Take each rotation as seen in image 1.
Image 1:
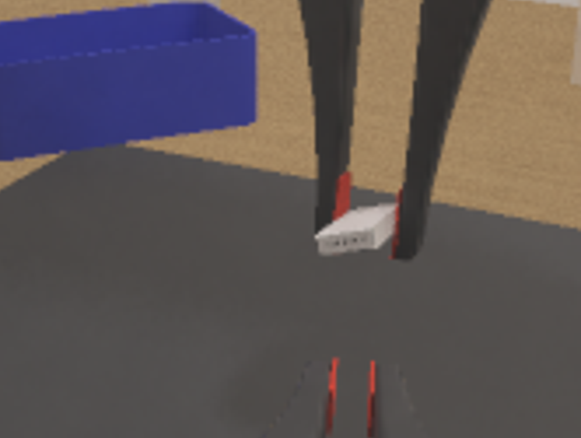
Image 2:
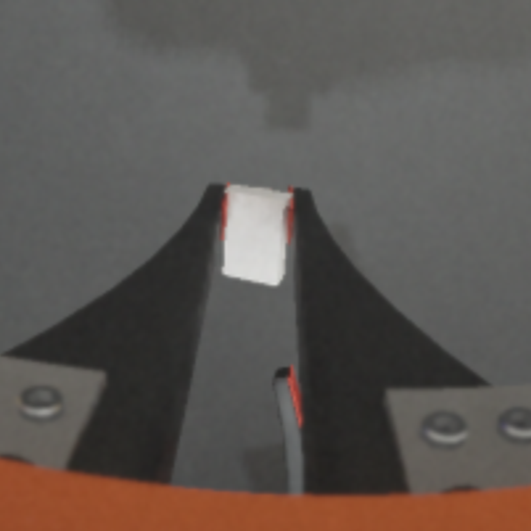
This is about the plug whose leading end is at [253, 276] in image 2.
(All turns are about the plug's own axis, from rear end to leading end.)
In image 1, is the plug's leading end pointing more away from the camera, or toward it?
toward

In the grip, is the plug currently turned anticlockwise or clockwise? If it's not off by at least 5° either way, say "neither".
anticlockwise
